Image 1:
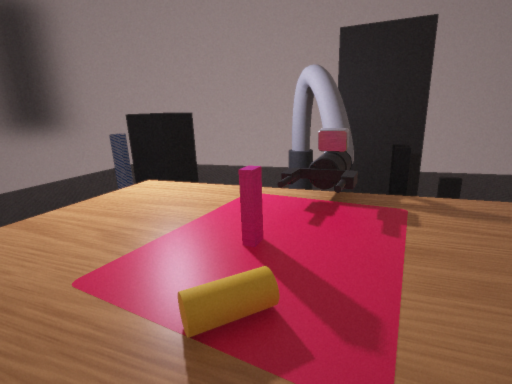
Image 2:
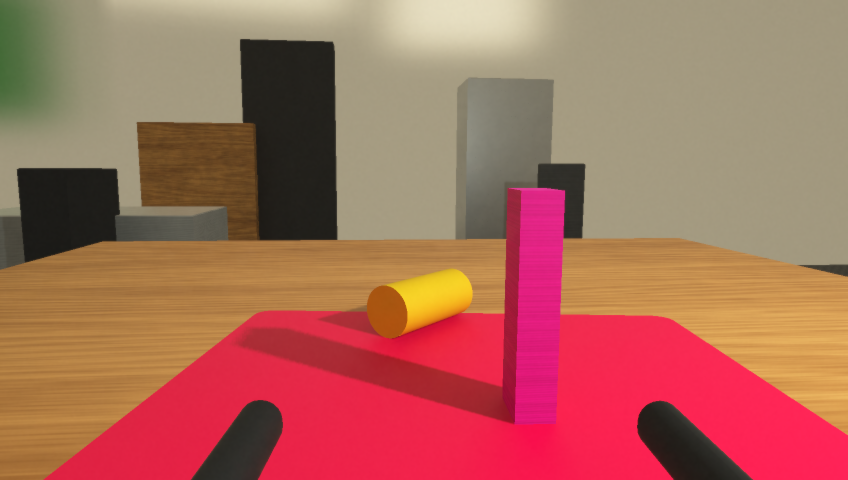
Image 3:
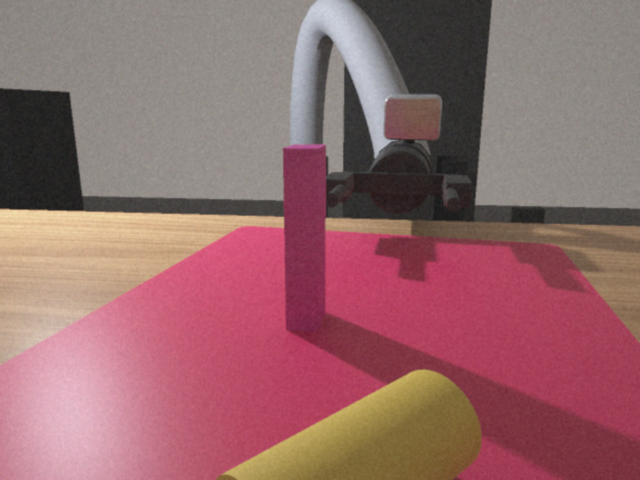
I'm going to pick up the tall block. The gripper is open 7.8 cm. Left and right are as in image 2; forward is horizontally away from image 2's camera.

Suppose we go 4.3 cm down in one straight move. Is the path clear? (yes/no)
no
